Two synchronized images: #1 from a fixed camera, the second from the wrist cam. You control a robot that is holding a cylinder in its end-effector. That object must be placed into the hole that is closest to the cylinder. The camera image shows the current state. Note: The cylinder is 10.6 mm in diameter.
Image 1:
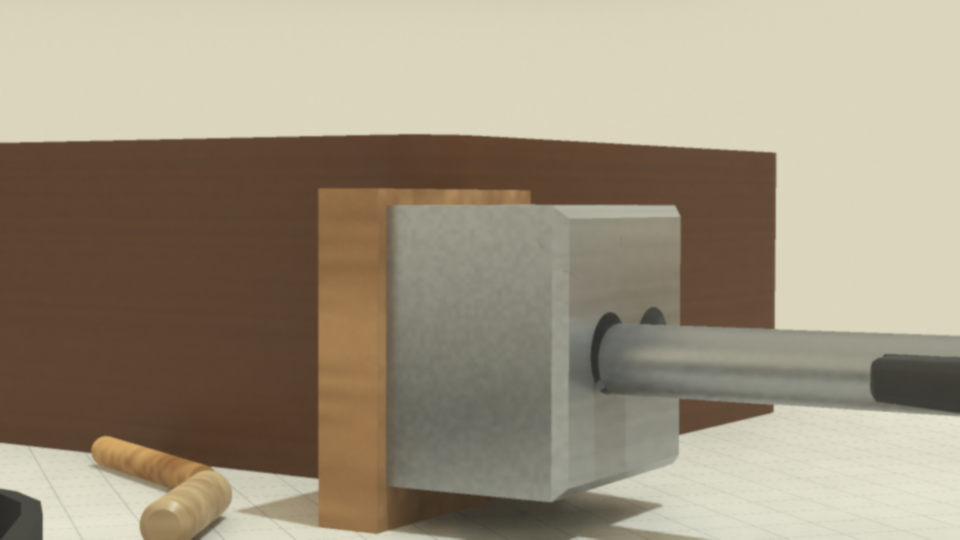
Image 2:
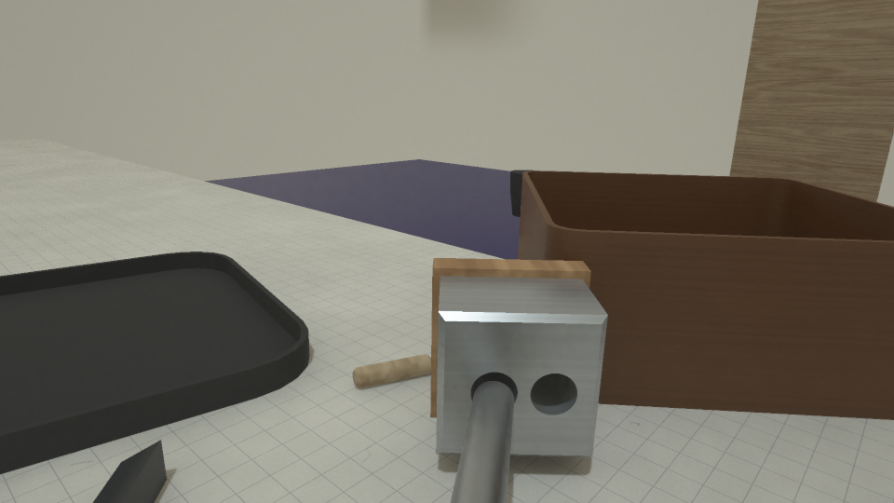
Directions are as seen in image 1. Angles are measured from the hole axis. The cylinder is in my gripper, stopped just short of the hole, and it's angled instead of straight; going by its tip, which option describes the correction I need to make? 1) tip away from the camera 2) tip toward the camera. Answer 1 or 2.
2
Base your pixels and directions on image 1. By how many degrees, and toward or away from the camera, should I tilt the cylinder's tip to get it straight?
9 degrees, toward the camera.
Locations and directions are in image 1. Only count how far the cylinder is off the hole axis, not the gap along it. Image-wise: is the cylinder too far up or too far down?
Too far down
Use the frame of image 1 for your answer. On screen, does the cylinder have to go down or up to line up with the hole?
Up
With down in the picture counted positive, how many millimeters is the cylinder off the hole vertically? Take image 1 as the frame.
0.8 mm
